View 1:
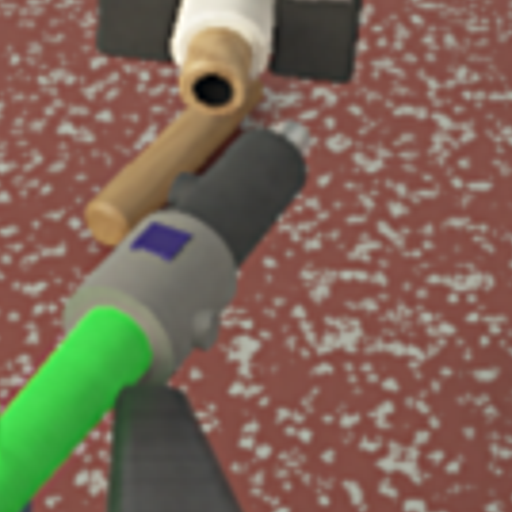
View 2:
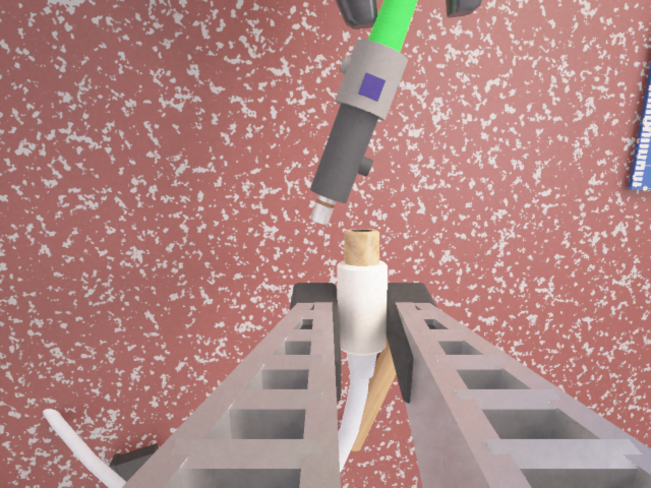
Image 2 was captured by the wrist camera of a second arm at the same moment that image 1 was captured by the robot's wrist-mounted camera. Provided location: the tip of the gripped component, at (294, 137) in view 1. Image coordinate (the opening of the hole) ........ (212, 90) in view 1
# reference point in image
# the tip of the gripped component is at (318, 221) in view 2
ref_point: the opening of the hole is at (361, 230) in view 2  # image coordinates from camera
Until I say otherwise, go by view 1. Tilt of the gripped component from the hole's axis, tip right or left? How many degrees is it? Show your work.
Tip at (294, 137)
30 mm back along its center line: (144, 310)
If it were straight, that would be at (269, 368)
The difference has a component of 132.6 px left
At about 12.25 px/mm, that's 132.6 / 12.25 = 10.8 mm
Its rear end leans asin(10.8 / 30) = 21° that way, so its tip points right
Answer: Right, 21°
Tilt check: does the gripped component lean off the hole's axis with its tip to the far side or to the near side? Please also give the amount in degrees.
Far side, 4°
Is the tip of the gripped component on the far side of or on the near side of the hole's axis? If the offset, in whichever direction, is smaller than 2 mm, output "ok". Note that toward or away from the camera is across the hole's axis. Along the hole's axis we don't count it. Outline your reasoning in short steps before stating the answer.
View 1: tip at (294, 137), hole at (212, 90)
View 2: tip at (318, 221), hole at (361, 230)
Let g be the gap along the axis, d the offset away from view 1's camera, and s the offset to the right in view 1
s ≈ 8.7 mm
In view 1 it looks 2.9 mm out along the axis: 0.61 g + 0.79 d - 0.04 s = 2.9
In view 2 it looks 1.9 mm out along the axis: 0.99 g + 0.12 d = 1.9
Solving: g = 1.6 mm, d = 2.9 mm
Answer: Far side
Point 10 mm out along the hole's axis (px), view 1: (200, 154)
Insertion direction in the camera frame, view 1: [0.12, -0.51, 0.85]
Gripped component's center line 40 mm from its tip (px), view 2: (393, 20)
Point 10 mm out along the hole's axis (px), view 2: (361, 179)
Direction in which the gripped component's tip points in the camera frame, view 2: [-0.35, 0.91, 0.22]
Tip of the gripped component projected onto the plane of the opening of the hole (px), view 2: (318, 229)
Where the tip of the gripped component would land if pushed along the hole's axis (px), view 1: (295, 127)
